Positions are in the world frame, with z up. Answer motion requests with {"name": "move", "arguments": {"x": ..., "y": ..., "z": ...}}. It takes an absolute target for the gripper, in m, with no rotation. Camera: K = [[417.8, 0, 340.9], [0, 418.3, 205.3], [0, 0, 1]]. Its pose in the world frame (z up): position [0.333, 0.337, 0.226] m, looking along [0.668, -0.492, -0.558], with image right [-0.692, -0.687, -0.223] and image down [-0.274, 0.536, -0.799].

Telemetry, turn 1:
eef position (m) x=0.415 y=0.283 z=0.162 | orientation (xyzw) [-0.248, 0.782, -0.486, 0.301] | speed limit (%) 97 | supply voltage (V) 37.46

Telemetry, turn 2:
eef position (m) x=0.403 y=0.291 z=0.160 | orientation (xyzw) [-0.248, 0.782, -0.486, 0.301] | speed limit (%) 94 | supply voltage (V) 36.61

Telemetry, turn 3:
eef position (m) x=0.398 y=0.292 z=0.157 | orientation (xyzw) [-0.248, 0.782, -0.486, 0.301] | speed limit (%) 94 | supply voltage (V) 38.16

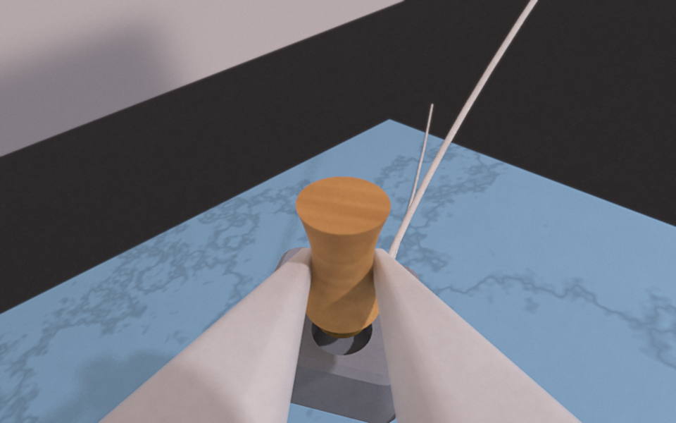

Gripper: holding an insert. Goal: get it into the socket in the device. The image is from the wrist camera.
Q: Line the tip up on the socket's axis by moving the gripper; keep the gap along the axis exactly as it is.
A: {"name": "move", "arguments": {"x": 0.396, "y": 0.294, "z": 0.157}}

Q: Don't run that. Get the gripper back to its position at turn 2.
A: {"name": "move", "arguments": {"x": 0.403, "y": 0.291, "z": 0.160}}

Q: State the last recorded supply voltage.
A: 38.16 V
